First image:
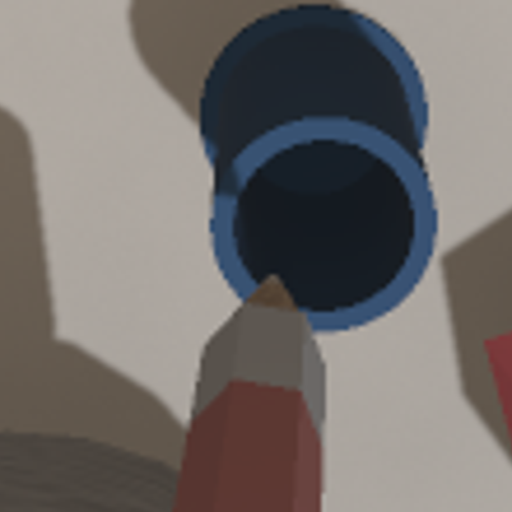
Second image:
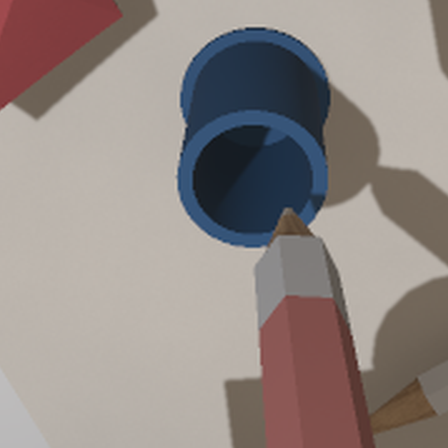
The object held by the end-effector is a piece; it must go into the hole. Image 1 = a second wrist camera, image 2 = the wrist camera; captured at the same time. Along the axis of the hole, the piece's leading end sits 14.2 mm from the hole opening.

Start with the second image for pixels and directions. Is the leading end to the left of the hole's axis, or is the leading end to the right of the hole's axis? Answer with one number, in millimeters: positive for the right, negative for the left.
4.6

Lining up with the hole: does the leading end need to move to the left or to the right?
Left

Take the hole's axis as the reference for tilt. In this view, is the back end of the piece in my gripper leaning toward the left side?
No

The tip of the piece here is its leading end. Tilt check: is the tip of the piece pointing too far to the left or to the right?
left

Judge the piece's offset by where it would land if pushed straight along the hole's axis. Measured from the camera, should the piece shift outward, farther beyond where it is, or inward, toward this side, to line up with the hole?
Outward

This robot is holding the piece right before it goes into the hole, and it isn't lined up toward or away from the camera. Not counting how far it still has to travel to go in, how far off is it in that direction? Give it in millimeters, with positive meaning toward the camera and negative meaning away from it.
+1.0 mm
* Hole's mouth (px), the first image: [323, 226]
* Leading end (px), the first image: [272, 280]
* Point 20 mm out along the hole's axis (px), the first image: [330, 295]
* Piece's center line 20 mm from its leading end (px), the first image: [264, 361]
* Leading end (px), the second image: [288, 210]
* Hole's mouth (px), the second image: [252, 180]
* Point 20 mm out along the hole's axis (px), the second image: [250, 234]
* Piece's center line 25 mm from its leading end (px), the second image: [299, 290]
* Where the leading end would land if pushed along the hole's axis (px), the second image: [286, 173]
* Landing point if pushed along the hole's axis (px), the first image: [272, 232]

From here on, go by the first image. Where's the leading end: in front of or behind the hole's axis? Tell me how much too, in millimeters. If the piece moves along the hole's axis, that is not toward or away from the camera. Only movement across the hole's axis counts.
0.2 mm behind
